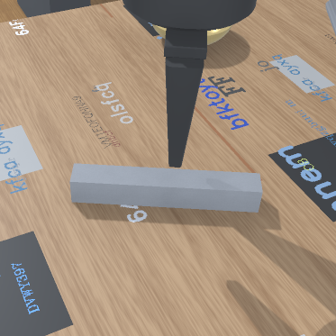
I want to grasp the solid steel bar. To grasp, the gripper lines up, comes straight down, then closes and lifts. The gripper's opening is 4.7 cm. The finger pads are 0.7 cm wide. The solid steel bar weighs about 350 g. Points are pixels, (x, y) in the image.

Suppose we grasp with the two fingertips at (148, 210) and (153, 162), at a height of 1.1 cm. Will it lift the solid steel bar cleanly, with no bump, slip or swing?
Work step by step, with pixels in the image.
Way in: clear.
The fingers overlap it by 0.8 cm from their tips.
Width at the pads: 1.7 cm
Once gripped, the pads press on it head-on.
Weight: about 350 g
Center of mass: (165, 187), 1.0 cm horizontally from the middle of where it's gripped
The pads can hold that.
Answer: Yes.
